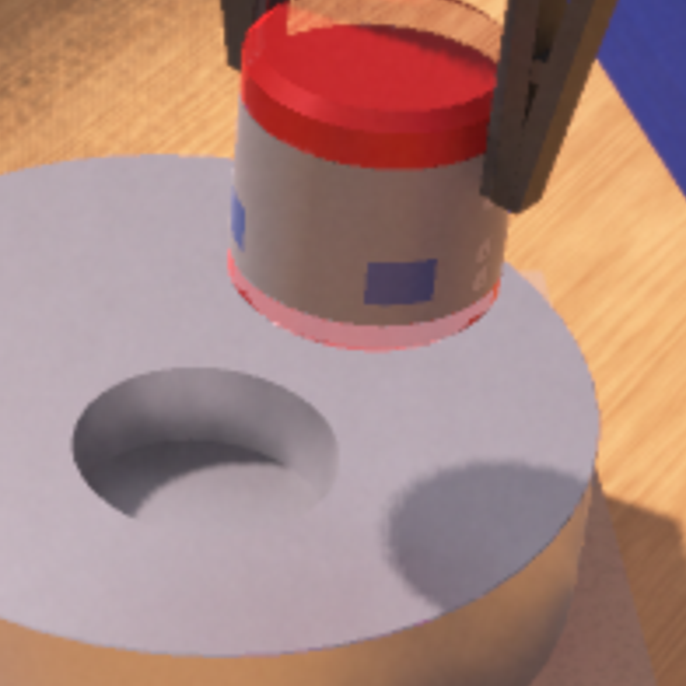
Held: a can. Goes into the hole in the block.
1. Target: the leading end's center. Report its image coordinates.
[361, 280]
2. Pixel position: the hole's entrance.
[205, 448]
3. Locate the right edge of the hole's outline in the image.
[340, 462]
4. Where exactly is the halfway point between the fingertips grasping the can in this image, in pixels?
[378, 131]
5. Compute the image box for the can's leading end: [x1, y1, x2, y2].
[242, 215, 483, 350]
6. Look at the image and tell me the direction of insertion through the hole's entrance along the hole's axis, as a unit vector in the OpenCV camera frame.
[0.00, 0.81, 0.58]
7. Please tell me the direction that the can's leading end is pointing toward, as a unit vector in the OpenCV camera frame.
[0.01, 0.82, 0.57]
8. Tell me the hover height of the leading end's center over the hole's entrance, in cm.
3.35
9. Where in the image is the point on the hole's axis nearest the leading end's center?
[220, 255]
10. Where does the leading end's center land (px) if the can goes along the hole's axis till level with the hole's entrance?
[339, 475]
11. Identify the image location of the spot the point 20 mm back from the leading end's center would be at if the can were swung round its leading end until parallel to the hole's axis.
[376, 155]
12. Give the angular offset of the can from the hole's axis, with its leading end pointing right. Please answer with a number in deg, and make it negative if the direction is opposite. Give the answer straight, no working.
0
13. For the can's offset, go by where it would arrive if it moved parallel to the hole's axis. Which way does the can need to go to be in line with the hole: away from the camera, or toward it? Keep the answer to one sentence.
It needs to go away from the camera.
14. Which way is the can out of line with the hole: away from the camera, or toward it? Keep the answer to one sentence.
It is out of line toward the camera.
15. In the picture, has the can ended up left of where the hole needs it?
No
